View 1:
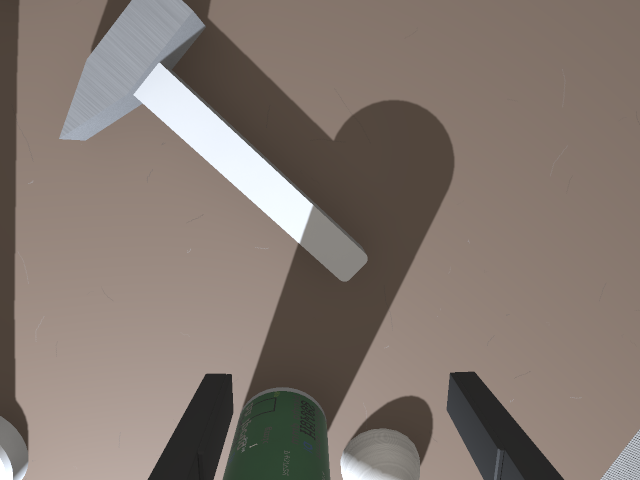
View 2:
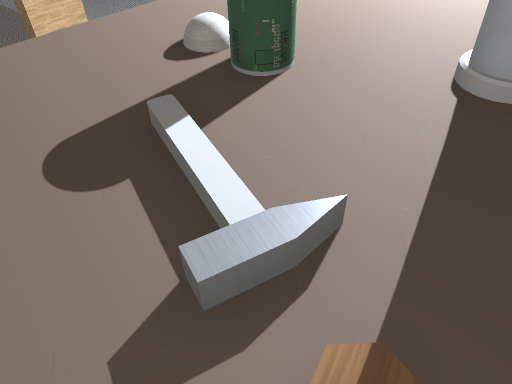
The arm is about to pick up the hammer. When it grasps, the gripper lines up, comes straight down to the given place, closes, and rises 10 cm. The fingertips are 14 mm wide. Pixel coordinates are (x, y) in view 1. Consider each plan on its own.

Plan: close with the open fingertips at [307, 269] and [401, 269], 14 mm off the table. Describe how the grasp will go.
It slips out as the fingers close.

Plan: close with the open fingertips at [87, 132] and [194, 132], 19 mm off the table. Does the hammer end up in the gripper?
No
